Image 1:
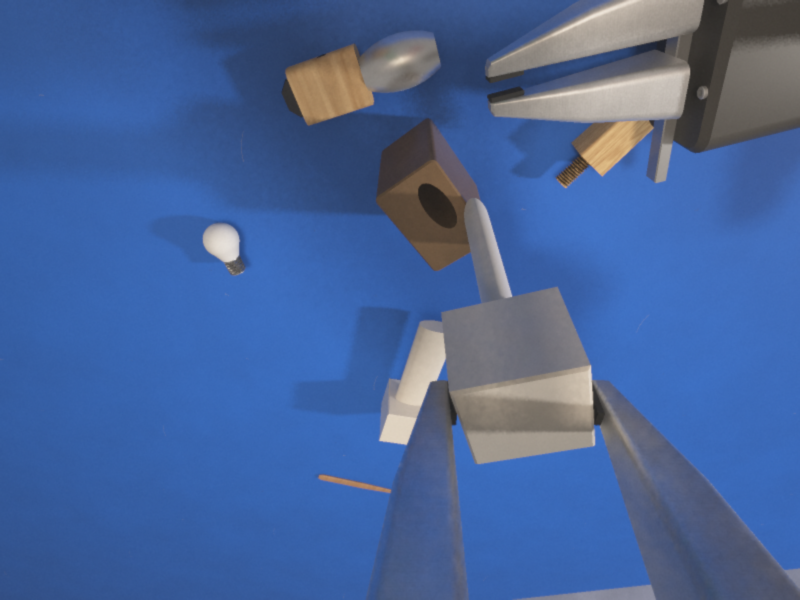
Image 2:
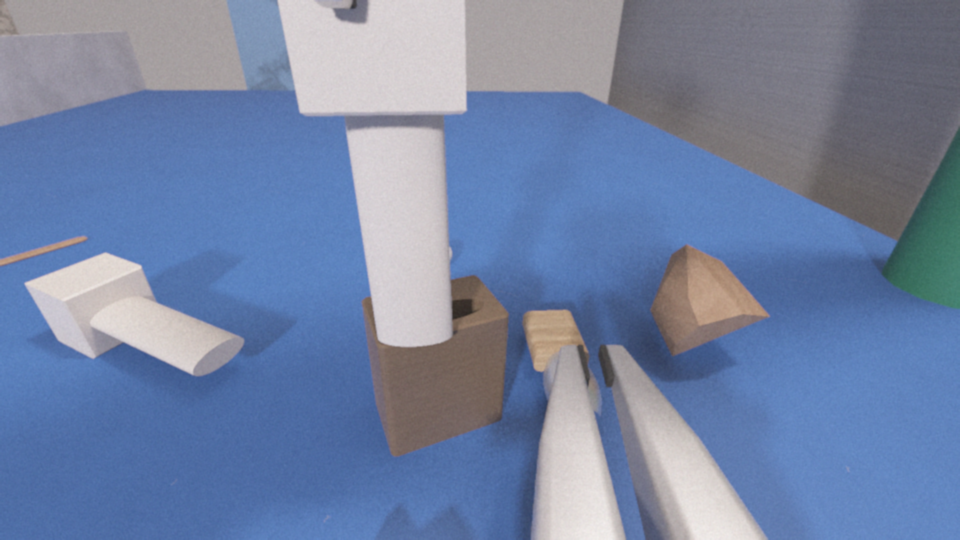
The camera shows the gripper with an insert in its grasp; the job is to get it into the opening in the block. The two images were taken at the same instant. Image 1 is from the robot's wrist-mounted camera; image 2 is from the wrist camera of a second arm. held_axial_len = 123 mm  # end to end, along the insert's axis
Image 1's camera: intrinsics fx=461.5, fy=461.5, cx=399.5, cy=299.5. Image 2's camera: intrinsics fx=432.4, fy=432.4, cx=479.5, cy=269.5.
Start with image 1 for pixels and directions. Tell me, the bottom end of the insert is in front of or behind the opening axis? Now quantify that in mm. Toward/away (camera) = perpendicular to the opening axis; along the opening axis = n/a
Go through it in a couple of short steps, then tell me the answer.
Image 1: tip at [477, 222], opening at [437, 206]
Image 2: tip at [415, 335], opening at [451, 309]
Let g be the gap along the axis, d the offset away from image 1's camera, and s the offset to the right in image 1
s ≈ 18.2 mm
In image 1 it looks 10.5 mm out along the axis: 0.46 g + 0.89 d - 0.07 s = 10.5
In image 2 it looks -9.6 mm out along the axis: 0.82 g + 0.03 d - 0.58 s = -9.6
Solving: g = 0.7 mm, d = 12.9 mm
=> 12.9 mm behind
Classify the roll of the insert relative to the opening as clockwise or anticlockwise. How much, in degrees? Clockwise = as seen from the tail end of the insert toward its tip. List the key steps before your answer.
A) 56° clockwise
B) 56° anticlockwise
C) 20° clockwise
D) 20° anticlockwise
Across its tip, its midline runs from [465, 225] to [489, 219]
Matched to the opening, that would run from [466, 228] to [487, 216]
So it's rolled about 20° clockwise
=> C
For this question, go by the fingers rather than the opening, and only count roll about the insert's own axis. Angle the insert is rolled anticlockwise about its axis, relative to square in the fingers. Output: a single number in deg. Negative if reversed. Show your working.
Across its tip, its midline runs from [465, 225] to [489, 219]
Square in the fingers, that would run from [465, 222] to [489, 222]
So it's rolled about 15° anticlockwise
=> 15
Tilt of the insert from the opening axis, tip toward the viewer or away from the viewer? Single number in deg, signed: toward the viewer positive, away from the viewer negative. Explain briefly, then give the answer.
If it were straight, the insert would be seen about 30° from end-on
It's seen about 31° from end-on
Its tail end leans 31 - 30 = 1° away from the viewer, so its tip points toward the viewer
=> 1
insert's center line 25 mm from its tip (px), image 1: [483, 249]
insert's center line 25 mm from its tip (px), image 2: [410, 280]
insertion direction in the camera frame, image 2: [-0.02, 0.87, 0.50]
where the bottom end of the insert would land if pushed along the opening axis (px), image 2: [415, 336]
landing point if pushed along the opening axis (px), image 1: [477, 221]
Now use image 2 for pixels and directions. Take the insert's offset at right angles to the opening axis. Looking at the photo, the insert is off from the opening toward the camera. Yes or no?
Yes
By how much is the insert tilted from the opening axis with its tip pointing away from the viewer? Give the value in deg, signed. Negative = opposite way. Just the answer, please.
0
